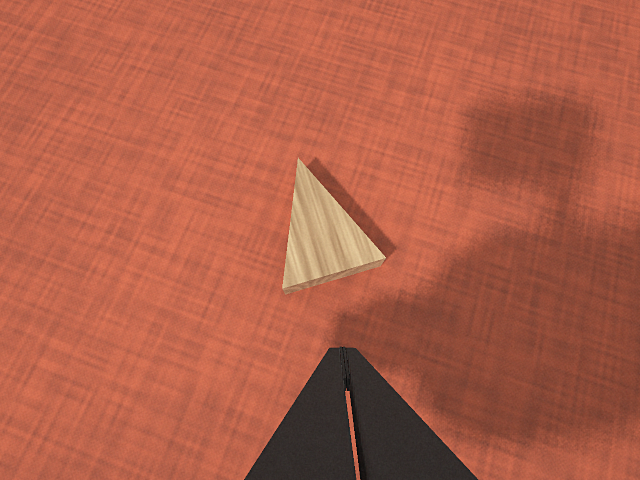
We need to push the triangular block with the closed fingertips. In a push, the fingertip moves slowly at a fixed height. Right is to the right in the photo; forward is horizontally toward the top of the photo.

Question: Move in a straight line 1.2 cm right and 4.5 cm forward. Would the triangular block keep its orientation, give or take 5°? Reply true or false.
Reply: false
